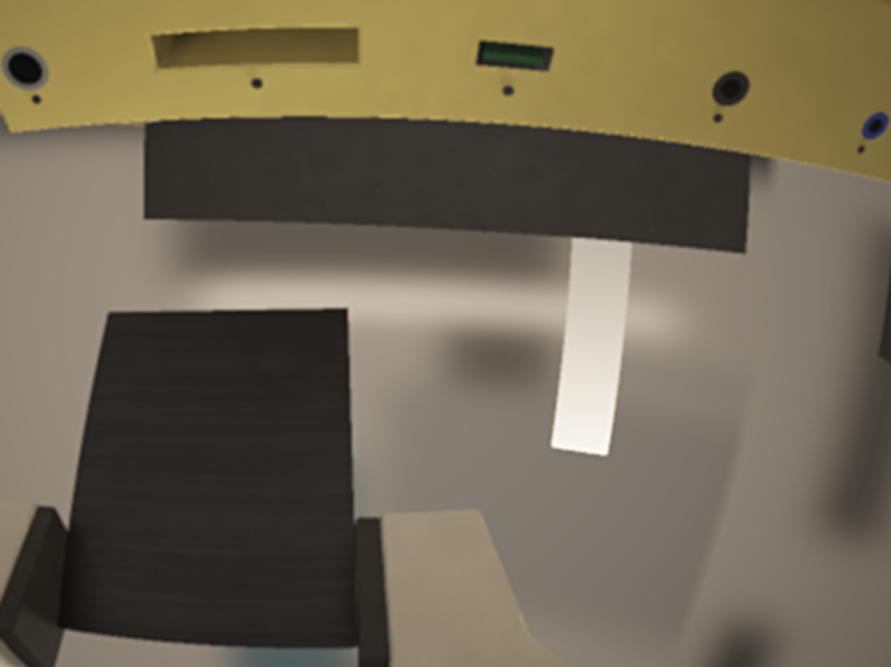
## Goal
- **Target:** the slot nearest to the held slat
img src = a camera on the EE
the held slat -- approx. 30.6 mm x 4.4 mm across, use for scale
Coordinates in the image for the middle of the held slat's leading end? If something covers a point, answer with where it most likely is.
(226, 318)
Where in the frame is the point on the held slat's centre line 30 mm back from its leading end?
(207, 559)
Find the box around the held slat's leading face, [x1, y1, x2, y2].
[108, 306, 348, 329]
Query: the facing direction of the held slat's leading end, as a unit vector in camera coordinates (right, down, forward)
[-0.02, -0.83, 0.56]
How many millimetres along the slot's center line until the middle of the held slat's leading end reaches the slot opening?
41.3 mm
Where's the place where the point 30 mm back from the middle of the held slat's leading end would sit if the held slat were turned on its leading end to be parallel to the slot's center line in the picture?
(192, 558)
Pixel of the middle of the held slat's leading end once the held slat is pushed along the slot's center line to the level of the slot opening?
(265, 116)
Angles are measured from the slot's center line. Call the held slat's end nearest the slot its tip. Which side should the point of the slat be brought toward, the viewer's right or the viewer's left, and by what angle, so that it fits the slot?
The viewer's right, 3°
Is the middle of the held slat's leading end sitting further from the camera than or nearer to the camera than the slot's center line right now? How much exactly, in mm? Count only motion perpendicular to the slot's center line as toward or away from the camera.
further, 12.9 mm
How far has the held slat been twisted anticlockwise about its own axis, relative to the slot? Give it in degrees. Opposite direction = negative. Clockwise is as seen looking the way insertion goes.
0
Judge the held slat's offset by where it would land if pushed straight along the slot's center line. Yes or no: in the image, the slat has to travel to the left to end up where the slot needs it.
Yes
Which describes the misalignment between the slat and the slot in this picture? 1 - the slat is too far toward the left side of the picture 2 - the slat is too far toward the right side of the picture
2
